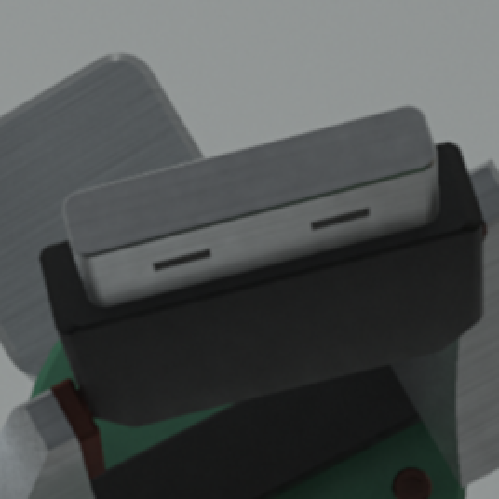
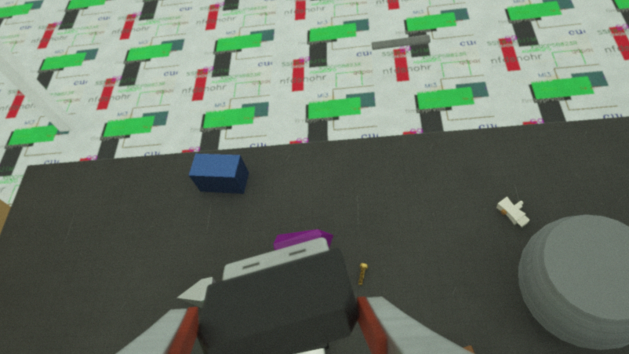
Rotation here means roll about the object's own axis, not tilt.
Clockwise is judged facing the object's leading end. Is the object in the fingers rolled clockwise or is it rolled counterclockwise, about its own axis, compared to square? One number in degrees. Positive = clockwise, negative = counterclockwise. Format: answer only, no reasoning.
+15
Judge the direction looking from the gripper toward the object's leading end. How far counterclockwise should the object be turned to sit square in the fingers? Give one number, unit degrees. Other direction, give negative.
-15
